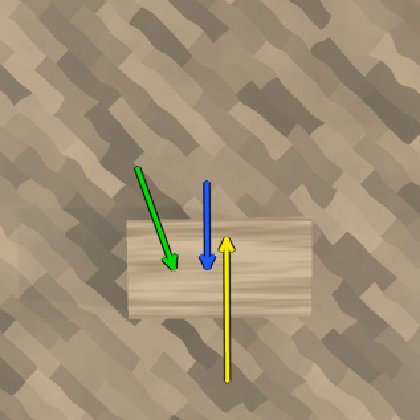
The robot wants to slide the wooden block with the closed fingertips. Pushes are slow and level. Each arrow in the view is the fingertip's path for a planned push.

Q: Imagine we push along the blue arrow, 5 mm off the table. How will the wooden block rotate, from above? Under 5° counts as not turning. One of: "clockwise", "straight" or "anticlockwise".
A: straight
